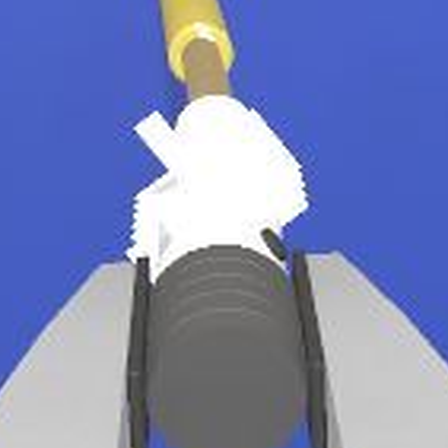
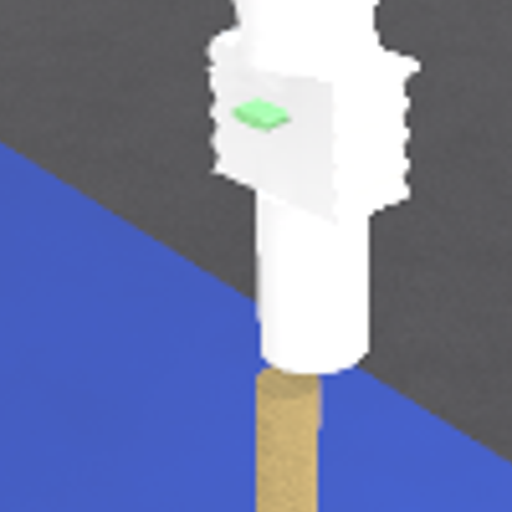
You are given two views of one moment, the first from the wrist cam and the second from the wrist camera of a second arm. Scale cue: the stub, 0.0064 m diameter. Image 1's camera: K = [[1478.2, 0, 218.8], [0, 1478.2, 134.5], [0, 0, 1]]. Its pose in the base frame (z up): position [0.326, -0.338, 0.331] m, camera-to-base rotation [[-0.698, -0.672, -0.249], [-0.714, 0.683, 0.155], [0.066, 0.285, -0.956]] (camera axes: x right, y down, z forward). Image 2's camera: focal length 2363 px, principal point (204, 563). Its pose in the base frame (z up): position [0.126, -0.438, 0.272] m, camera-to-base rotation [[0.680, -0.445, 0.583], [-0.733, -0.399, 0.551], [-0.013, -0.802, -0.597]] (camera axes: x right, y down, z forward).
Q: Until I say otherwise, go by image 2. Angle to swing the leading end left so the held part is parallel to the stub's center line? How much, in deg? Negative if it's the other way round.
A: 2

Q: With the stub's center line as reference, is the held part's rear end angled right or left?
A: left

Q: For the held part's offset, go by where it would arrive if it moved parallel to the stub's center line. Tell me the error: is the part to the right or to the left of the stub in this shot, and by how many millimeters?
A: To the right, 2.6 millimeters

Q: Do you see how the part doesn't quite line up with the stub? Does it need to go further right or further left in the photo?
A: It needs to go further left.

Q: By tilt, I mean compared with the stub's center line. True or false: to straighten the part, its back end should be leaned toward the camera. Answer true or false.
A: true

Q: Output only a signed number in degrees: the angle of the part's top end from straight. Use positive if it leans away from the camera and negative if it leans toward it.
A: 3

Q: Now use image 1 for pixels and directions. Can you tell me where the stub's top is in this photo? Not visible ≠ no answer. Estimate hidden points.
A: (221, 146)

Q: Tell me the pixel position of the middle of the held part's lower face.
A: (215, 133)

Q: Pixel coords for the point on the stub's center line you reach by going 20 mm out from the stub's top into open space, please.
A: (233, 196)

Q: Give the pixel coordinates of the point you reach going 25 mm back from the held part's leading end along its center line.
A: (218, 203)

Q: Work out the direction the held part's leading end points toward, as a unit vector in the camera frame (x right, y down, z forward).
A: [-0.02, -0.32, 0.95]

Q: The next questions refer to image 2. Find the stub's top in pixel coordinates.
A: (287, 381)

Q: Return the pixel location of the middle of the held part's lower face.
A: (313, 350)

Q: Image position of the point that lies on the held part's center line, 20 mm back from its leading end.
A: (309, 164)

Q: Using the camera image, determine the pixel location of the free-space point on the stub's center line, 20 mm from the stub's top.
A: (289, 202)

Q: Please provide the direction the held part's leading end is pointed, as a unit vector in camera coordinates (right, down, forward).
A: [0.05, 0.83, 0.56]

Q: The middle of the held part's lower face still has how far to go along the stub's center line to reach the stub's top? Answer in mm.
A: 2.9 mm

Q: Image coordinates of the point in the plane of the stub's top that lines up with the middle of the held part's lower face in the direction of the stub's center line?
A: (313, 374)

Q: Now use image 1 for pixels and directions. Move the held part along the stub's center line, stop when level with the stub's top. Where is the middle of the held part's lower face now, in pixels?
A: (214, 127)
